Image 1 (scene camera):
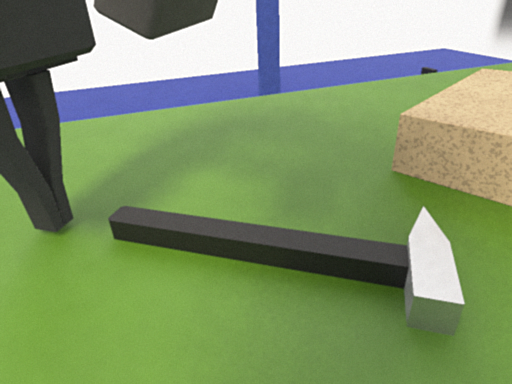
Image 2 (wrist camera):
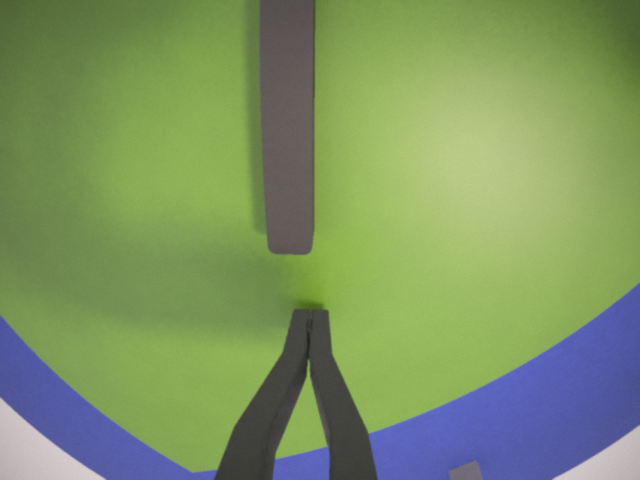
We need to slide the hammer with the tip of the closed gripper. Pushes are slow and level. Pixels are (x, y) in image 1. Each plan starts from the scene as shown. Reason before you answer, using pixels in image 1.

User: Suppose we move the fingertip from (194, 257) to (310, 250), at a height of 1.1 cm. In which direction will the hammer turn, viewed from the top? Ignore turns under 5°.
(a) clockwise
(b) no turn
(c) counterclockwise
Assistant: Center of mass: (400, 265)
Looking along the push, its line passes 1.5 cm left of the center of mass.
Pushing on the left turns it clockwise.
Answer: a

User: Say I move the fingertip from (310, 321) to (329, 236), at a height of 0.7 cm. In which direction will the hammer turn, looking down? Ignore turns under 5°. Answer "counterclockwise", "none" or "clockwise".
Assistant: Center of mass: (400, 265)
Looking along the push, its line passes 4.0 cm left of the center of mass.
Pushing on the left turns it clockwise.
Answer: clockwise

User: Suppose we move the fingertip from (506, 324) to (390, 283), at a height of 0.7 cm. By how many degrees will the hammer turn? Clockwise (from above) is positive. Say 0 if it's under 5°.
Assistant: Center of mass: (400, 265)
Looking along the push, its line passes 1.3 cm left of the center of mass.
Pushing on the left turns it clockwise.
Answer: 21

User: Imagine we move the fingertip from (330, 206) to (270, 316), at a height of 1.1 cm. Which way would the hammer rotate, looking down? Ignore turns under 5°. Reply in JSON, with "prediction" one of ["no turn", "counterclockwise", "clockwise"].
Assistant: Center of mass: (400, 265)
Looking along the push, its line passes 5.0 cm right of the center of mass.
Pushing on the right turns it counterclockwise.
Answer: {"prediction": "counterclockwise"}

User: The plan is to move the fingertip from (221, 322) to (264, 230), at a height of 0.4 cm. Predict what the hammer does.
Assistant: Center of mass: (400, 265)
Looking along the push, its line passes 8.2 cm left of the center of mass.
Pushing on the left turns it clockwise.
Answer: It slides, and turns clockwise by about 25° (seen from above).
